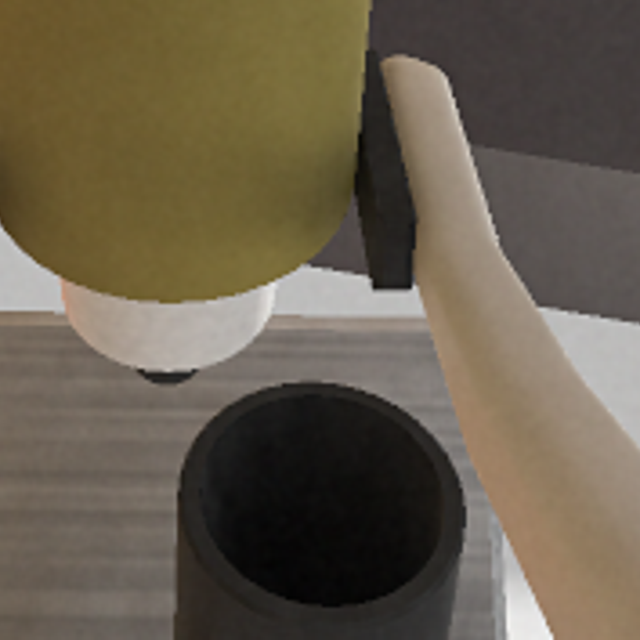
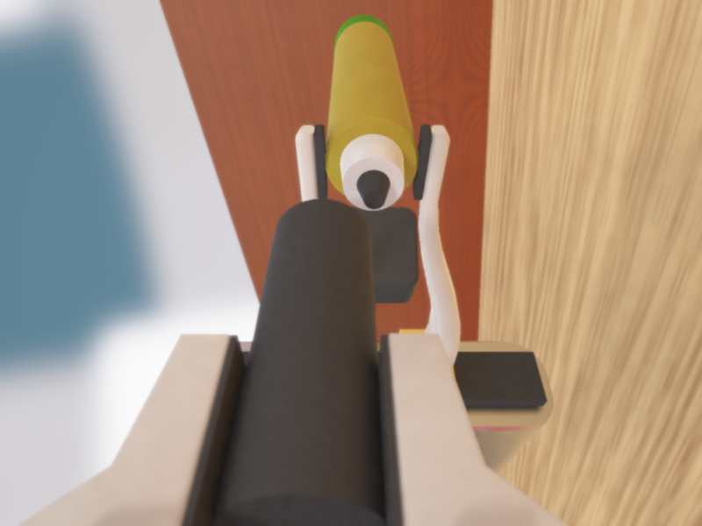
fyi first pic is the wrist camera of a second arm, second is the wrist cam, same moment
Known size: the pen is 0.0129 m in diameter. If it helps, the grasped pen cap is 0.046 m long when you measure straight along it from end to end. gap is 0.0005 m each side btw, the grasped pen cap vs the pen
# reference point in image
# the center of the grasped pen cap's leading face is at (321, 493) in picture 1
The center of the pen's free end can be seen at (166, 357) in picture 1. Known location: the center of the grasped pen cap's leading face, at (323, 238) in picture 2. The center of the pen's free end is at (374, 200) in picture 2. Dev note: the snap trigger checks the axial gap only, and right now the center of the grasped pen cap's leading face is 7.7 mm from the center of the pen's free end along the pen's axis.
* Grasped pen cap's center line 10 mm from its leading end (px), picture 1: (311, 605)
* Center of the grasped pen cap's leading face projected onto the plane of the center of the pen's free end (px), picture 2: (325, 213)
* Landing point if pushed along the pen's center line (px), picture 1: (330, 399)

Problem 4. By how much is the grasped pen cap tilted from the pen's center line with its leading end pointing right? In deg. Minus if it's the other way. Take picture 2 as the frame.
0

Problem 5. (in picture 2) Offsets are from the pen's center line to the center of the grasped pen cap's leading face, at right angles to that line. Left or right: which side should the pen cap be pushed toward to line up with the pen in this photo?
right

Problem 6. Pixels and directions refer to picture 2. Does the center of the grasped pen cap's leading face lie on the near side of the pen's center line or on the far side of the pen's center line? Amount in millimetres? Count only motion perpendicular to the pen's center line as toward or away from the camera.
Far side, 3 mm

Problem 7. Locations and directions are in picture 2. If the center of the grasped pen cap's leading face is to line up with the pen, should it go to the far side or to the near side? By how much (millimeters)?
Near side, 3 mm

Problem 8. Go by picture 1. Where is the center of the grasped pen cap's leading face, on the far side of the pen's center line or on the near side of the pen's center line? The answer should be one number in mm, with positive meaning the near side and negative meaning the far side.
2

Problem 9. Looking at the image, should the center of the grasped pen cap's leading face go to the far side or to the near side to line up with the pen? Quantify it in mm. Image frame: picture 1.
Far side, 2 mm
